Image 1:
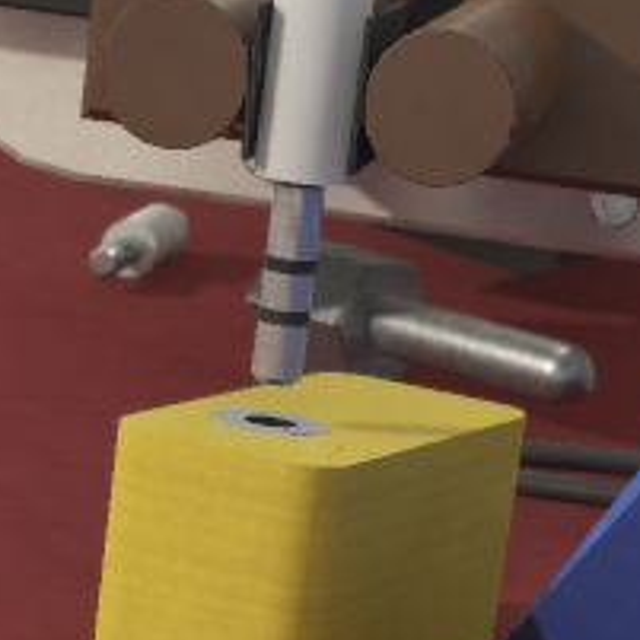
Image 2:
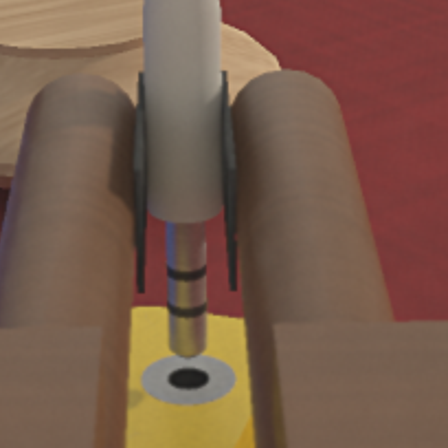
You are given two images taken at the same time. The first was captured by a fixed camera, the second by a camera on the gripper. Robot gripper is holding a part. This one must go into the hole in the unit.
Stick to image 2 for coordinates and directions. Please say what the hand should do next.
It's lined up and straight, so slide it straight in.
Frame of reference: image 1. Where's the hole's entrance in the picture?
(270, 422)
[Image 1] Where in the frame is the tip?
(275, 382)
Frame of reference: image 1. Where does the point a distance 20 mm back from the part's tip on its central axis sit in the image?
(312, 88)
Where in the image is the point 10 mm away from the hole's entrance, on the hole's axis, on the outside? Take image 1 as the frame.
(289, 277)
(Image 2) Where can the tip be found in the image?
(188, 351)
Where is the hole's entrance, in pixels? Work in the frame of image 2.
(188, 379)
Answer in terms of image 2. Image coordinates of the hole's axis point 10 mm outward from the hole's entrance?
(186, 277)
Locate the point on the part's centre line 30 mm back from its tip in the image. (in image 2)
(181, 32)
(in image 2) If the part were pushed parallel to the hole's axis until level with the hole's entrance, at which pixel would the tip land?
(188, 378)
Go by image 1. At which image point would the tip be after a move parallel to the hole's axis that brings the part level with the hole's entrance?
(270, 422)
